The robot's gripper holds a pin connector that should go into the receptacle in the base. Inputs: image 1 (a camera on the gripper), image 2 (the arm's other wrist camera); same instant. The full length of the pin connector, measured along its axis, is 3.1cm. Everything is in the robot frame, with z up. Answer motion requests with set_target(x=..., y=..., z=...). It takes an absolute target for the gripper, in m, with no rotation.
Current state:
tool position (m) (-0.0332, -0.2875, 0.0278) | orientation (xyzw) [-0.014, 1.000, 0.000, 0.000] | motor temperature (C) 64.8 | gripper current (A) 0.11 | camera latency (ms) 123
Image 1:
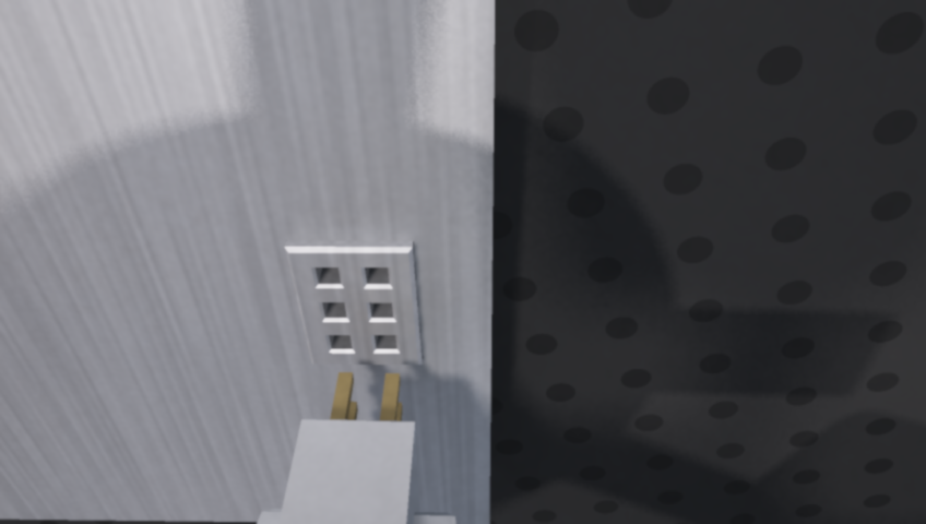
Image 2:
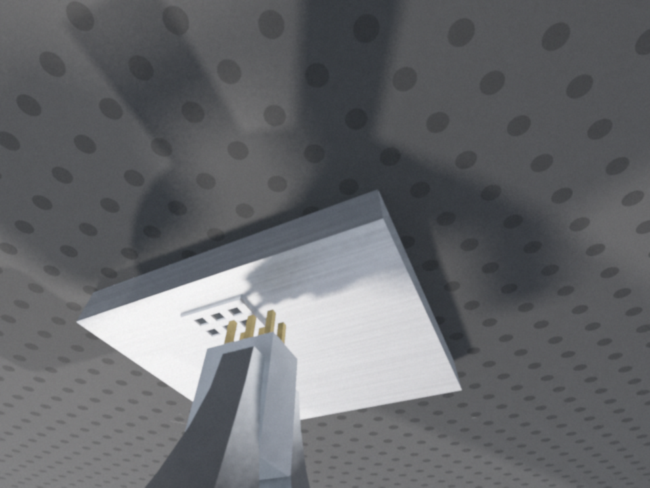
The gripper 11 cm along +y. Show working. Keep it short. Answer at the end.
Now at (-0.0332, -0.2875, 0.0278)
Move by (0.0000, 0.1100, 0.0000)
x: -0.0332 + 0.0000 = -0.0332
y: -0.2875 + 0.1100 = -0.1775
z: 0.0278 + 0.0000 = 0.0278
Answer: set_target(x=-0.0332, y=-0.1775, z=0.0278)
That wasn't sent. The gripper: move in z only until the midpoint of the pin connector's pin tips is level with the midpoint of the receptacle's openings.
set_target(x=-0.0332, y=-0.2875, z=0.0238)
